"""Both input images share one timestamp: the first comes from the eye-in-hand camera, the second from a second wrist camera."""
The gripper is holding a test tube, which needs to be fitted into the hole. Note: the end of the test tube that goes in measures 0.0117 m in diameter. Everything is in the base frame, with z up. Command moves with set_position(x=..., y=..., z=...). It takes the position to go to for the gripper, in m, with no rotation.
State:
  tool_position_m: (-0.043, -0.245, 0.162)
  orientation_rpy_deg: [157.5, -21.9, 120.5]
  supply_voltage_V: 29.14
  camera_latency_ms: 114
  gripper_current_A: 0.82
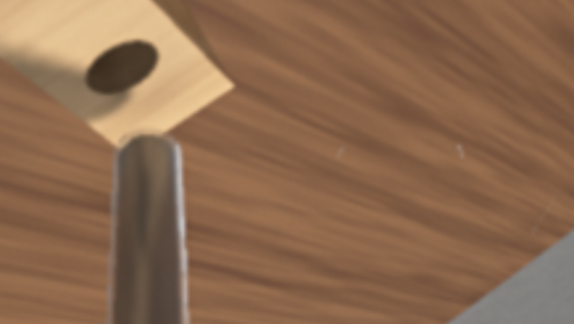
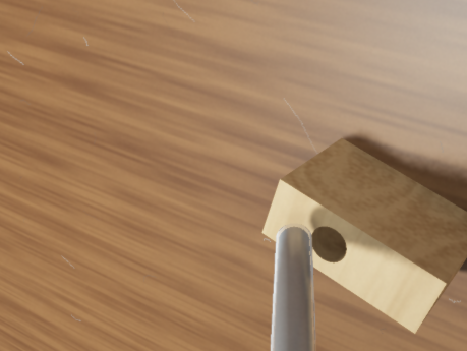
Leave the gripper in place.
set_position(x=-0.043, y=-0.245, z=0.162)
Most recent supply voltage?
29.14 V
